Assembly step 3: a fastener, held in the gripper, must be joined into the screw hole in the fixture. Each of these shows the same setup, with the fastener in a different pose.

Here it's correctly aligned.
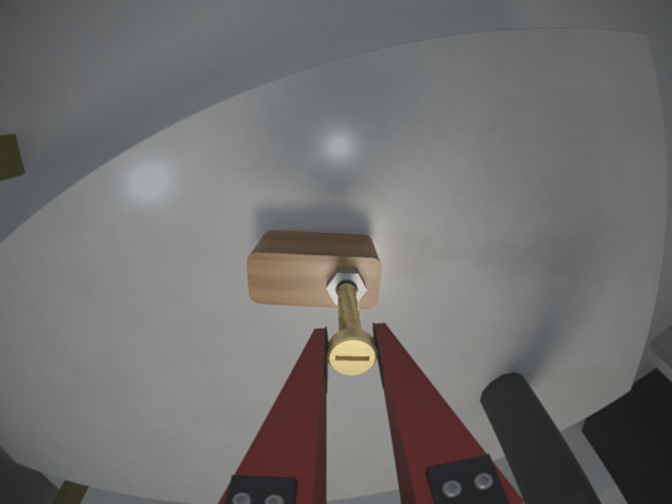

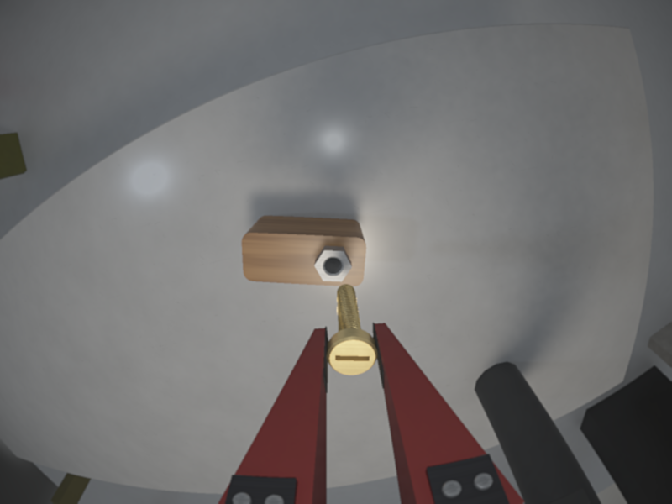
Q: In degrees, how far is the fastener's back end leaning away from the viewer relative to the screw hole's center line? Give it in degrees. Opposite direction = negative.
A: 0
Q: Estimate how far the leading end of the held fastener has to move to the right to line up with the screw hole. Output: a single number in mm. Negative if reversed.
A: -7.8
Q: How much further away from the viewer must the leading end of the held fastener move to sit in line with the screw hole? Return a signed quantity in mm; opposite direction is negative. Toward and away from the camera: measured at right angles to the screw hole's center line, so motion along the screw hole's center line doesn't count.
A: -8.1
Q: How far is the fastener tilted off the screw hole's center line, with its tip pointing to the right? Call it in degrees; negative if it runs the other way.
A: -1
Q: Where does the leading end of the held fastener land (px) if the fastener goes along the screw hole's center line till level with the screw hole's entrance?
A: [344, 276]
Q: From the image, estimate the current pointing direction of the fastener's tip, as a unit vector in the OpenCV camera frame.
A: [-0.02, -0.34, 0.94]

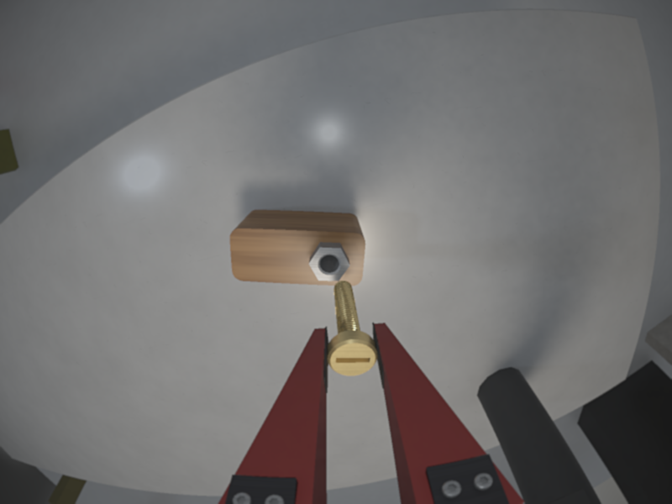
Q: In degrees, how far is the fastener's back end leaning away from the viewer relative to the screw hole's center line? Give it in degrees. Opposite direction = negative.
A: 2
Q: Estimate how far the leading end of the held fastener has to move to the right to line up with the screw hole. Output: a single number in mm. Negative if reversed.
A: -7.7
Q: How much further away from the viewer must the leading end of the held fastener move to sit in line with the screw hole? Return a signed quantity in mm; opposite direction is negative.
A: -13.6
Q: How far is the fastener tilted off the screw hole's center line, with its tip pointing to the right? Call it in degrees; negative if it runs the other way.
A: -1
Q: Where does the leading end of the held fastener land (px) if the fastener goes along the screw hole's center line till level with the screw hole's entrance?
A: [342, 283]
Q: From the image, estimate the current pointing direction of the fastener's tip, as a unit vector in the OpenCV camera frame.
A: [-0.05, -0.39, 0.92]

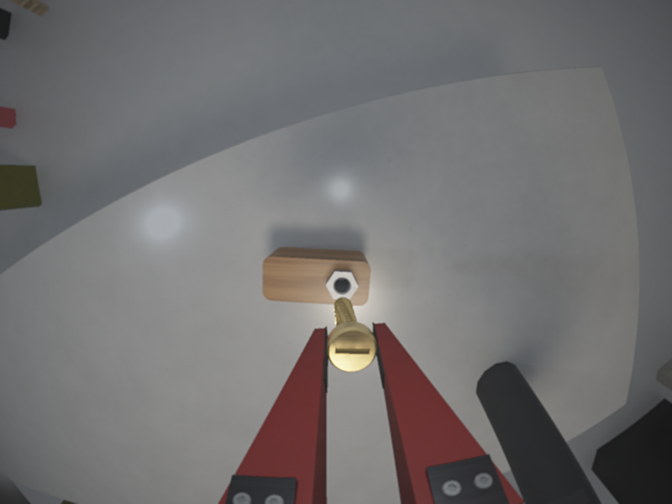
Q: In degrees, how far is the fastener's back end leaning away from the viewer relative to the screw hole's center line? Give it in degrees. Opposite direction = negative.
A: -1
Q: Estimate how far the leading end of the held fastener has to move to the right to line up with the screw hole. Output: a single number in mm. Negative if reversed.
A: 0.1
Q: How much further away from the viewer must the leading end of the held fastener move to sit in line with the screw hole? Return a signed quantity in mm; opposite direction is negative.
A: 1.5
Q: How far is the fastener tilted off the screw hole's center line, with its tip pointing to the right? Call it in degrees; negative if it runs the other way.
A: -3
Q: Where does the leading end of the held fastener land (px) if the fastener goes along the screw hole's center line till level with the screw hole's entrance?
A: [341, 284]
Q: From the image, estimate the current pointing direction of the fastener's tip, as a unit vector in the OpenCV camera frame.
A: [-0.04, -0.14, 0.99]
